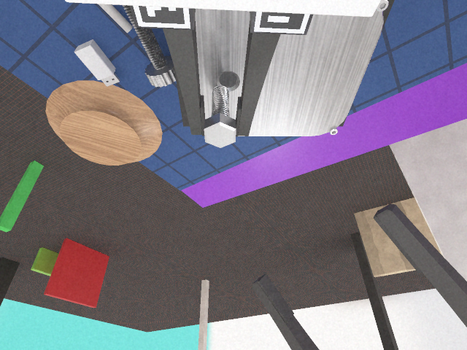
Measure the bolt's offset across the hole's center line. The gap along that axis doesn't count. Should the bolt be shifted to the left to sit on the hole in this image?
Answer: No
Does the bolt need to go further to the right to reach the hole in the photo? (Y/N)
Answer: Y
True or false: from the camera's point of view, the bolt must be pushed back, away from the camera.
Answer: False
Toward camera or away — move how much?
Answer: 6 mm toward the camera.
